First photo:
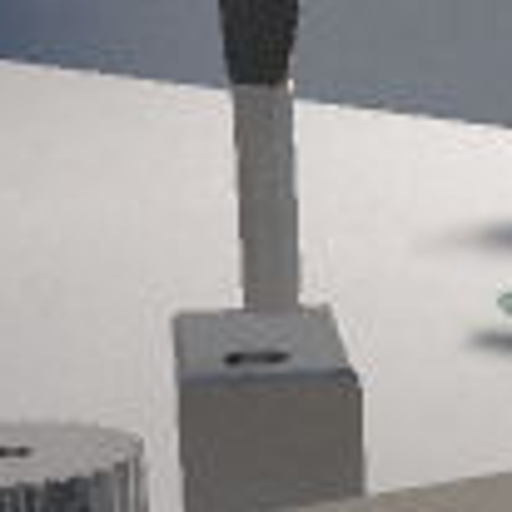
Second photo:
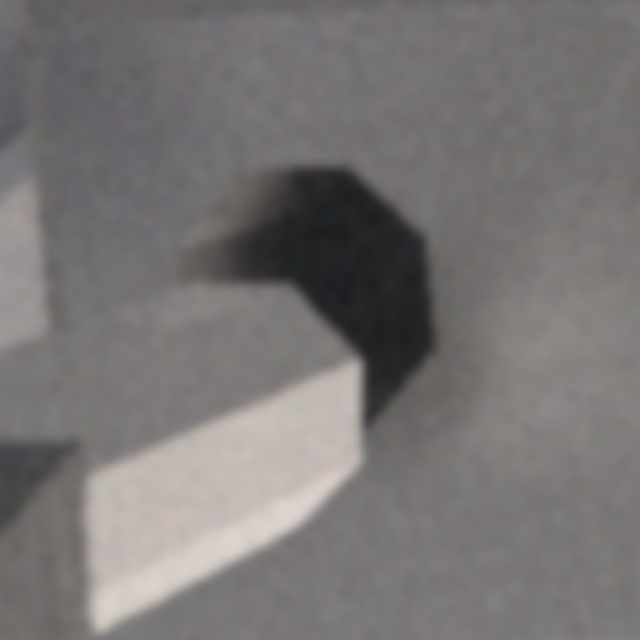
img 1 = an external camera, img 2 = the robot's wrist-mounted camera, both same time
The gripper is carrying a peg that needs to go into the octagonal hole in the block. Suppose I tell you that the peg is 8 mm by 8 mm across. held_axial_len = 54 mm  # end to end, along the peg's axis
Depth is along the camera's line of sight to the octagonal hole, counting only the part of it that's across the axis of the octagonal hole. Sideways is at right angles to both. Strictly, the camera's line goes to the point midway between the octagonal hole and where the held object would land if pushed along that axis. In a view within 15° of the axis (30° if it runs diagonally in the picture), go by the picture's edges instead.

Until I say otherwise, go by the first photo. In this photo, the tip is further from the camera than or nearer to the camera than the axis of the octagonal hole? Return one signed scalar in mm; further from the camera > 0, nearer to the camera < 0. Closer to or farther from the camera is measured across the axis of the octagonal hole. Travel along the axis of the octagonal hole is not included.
0.3
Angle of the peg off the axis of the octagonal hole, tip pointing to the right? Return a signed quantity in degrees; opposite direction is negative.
0
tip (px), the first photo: (273, 308)
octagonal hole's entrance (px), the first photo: (256, 358)
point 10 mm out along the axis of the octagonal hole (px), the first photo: (252, 286)
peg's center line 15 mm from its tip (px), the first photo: (267, 199)
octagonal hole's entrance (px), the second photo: (305, 299)
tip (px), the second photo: (244, 406)
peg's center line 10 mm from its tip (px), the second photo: (122, 458)
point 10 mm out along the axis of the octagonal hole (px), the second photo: (193, 341)
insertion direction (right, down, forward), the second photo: [0.15, -0.11, 0.98]
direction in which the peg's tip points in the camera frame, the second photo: [0.15, -0.11, 0.98]
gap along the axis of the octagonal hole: 6.7 mm
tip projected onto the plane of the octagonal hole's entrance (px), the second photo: (317, 374)
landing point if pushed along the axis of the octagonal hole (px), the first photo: (275, 356)
